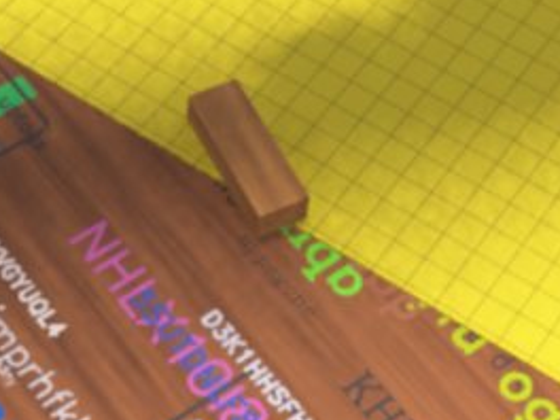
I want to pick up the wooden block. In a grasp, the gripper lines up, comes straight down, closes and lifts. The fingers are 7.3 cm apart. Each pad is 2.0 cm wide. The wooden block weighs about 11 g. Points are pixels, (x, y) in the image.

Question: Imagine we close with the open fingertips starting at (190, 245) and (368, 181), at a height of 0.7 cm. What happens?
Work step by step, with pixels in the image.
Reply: Way in: clear.
The fingers overlap it by 0.8 cm from their tips.
Width at the pads: 2.0 cm
Once gripped, the pads press on it head-on.
Weight: about 11 g
Center of mass: (246, 156), 2.5 cm horizontally from the middle of where it's gripped
The pads can hold that.
Answer: It's held firmly, and lifts cleanly.
